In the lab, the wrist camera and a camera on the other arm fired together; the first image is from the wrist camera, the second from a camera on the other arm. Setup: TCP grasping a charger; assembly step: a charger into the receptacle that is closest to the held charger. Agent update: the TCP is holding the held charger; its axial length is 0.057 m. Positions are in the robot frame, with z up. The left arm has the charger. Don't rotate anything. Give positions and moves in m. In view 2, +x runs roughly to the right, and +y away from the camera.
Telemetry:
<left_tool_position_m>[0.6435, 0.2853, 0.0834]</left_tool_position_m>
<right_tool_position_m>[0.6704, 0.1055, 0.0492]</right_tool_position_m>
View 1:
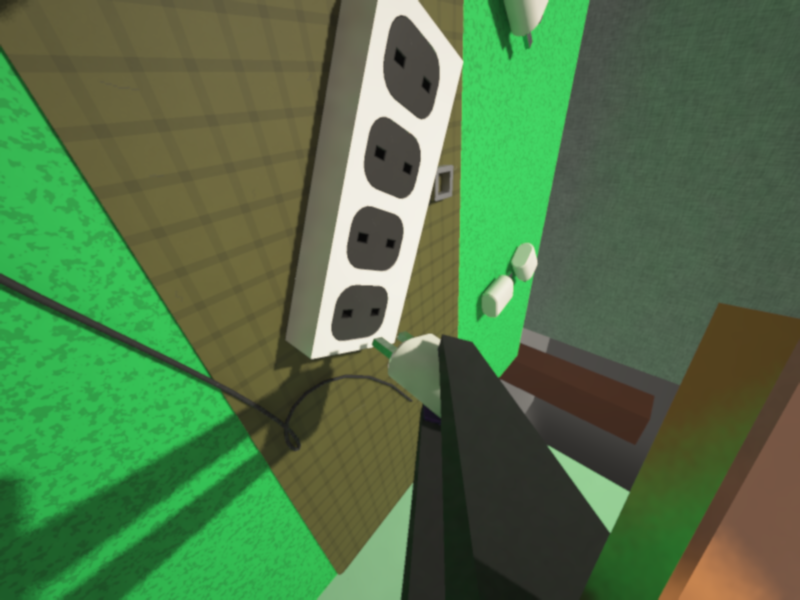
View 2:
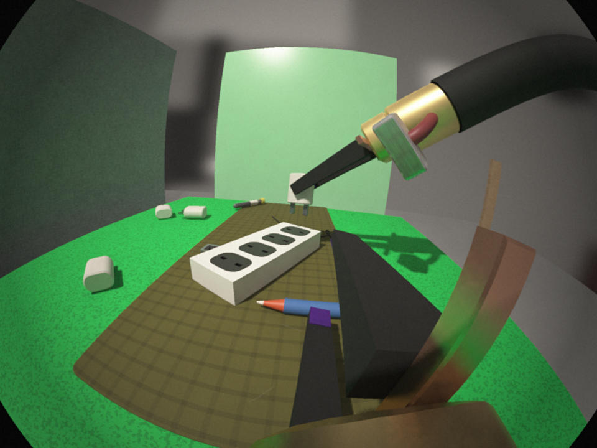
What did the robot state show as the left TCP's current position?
[0.6435, 0.2853, 0.0834]
